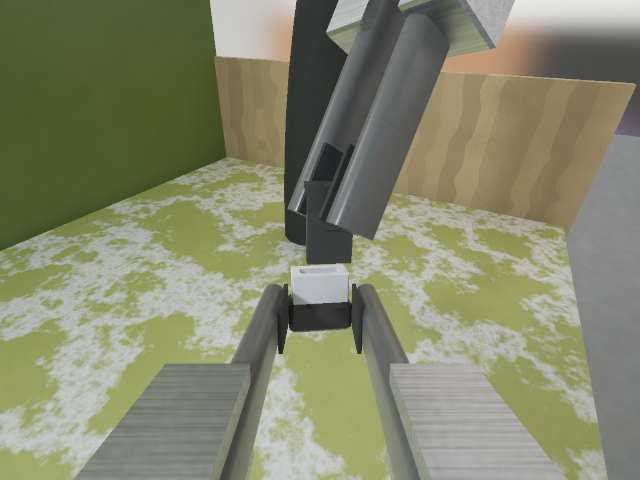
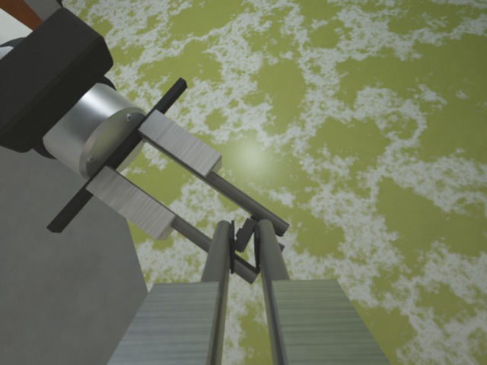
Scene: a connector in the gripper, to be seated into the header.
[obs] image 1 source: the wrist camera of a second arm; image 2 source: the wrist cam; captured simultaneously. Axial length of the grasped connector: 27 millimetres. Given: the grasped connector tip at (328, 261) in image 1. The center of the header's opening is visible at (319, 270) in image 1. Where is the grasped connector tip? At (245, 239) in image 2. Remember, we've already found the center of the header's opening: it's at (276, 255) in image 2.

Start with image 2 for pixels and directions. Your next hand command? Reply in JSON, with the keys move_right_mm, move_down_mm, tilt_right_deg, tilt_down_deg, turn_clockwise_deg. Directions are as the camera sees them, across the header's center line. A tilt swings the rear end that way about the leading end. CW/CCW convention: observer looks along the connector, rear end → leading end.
{"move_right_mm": 18.9, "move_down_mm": 9.4, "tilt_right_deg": 3, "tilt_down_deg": 2, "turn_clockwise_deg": -1}
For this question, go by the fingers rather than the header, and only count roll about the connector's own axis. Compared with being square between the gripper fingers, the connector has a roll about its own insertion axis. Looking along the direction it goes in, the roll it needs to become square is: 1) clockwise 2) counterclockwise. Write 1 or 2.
2
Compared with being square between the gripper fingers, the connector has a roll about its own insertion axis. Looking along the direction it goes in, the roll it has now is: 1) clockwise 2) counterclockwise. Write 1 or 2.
1
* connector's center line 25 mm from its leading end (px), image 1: (330, 187)
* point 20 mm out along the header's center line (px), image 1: (319, 222)
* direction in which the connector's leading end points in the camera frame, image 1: [-0.02, 0.94, 0.33]
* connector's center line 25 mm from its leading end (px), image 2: (244, 235)
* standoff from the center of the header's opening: 11.0 mm
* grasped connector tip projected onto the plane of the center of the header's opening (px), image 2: (245, 239)
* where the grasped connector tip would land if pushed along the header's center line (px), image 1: (327, 291)
